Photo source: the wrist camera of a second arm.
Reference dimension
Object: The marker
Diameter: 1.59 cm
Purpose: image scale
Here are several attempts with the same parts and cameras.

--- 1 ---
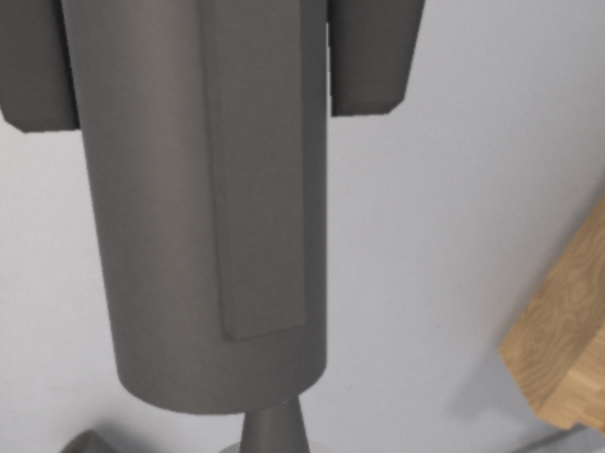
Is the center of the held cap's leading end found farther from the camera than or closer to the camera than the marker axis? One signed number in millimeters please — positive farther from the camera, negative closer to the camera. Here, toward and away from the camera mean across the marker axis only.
0

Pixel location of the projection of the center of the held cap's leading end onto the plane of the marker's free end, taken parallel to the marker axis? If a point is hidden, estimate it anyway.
(224, 393)

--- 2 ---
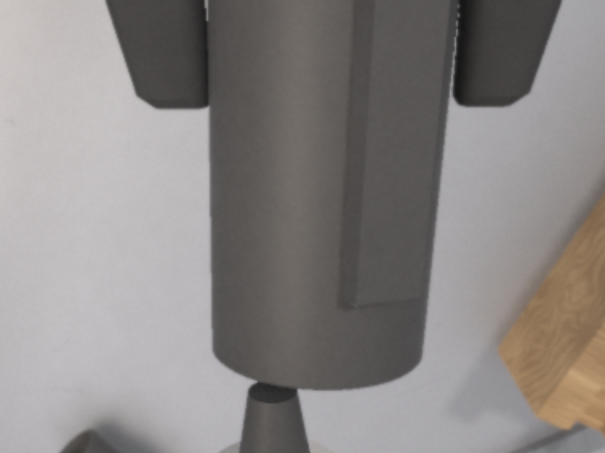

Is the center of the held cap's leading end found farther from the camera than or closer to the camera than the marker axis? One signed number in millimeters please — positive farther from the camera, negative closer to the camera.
0

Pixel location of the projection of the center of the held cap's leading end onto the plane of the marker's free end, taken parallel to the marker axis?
(316, 390)

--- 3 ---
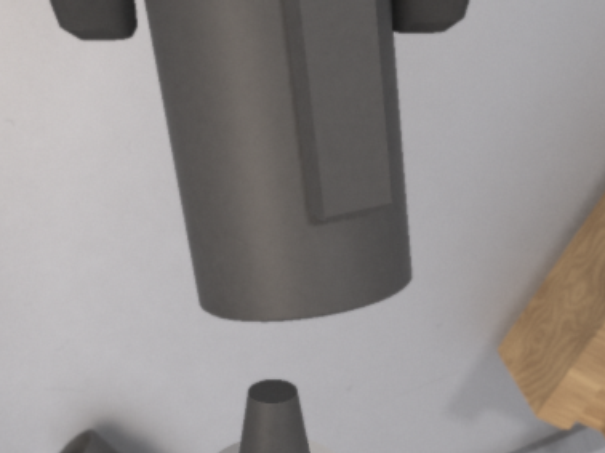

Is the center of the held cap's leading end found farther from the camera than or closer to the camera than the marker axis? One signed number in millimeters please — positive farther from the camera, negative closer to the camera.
2

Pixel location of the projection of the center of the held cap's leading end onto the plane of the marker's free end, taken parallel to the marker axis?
(306, 381)

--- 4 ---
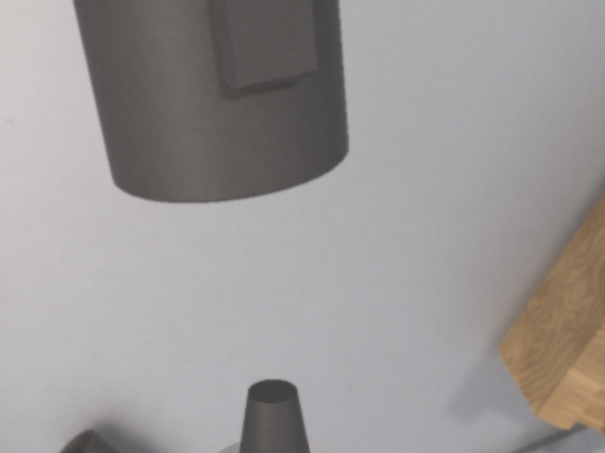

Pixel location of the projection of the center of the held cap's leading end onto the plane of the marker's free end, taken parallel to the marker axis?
(242, 391)

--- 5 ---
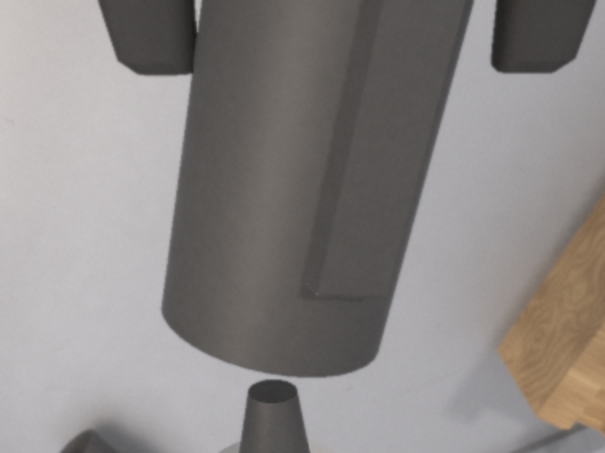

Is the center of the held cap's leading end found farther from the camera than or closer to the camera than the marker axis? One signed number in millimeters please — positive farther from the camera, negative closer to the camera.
-2

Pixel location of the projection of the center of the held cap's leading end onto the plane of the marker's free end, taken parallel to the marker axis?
(273, 403)

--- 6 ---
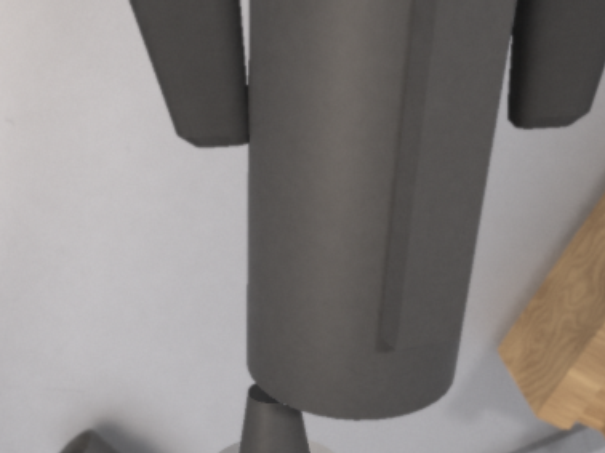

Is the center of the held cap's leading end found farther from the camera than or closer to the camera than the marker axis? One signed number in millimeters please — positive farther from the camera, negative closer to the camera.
0

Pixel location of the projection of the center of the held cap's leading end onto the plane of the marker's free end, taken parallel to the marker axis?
(349, 390)
